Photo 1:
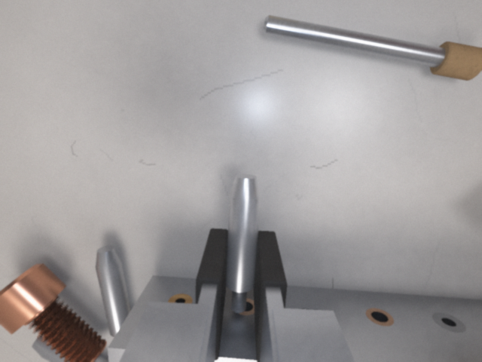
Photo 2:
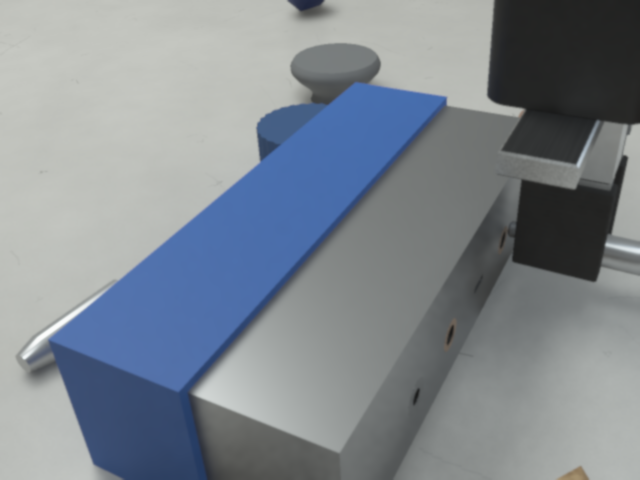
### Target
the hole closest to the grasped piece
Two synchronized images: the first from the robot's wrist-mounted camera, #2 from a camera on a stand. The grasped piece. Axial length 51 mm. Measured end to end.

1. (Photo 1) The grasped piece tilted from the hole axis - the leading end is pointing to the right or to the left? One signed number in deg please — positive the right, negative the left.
0
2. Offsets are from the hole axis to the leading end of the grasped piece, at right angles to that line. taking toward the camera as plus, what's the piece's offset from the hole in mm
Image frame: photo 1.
+3.5 mm
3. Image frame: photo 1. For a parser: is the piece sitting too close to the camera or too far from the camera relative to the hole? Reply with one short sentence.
It is too close to the camera.
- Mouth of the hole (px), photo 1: x=245, y=306
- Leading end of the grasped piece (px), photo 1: x=238, y=309
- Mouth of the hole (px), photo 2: x=502, y=240
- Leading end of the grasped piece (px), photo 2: x=509, y=228
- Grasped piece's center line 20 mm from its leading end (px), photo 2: x=571, y=242
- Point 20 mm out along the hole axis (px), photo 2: x=564, y=254
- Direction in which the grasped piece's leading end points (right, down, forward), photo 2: [-0.88, -0.24, 0.42]
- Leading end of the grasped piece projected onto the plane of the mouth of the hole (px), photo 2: x=505, y=227
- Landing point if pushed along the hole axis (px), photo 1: x=238, y=312
